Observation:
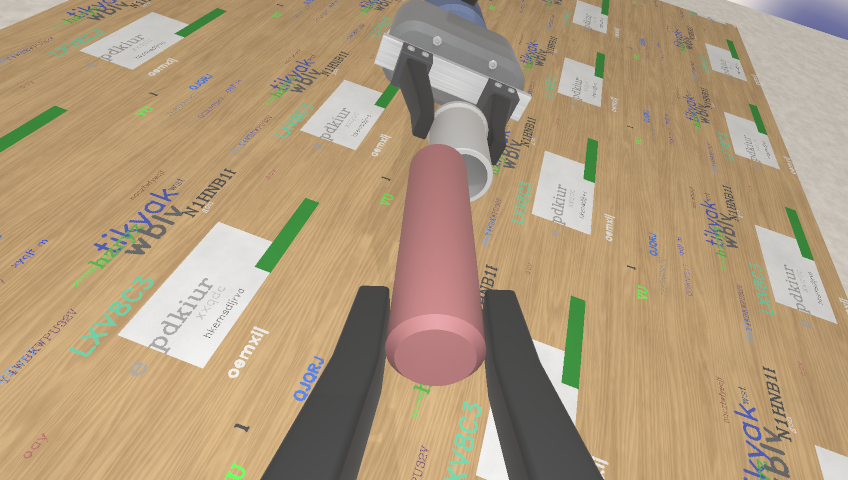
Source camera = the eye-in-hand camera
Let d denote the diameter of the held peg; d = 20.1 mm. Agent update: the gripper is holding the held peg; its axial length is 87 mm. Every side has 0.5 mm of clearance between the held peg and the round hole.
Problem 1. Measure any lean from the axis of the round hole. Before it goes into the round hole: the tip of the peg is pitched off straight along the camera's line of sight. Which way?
Away from the lens
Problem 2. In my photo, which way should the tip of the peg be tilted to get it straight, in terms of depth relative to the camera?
Toward the camera
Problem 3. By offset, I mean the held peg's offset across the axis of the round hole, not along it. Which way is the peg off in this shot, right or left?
It's off to the left.
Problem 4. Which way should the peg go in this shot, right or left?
It should go right.
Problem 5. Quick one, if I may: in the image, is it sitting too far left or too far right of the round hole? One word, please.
left
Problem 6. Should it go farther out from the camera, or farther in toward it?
Farther out from the camera, 12.3 mm.
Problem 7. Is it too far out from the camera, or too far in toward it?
Too far in toward the camera, 12.3 mm.
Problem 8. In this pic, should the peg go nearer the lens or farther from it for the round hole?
Farther
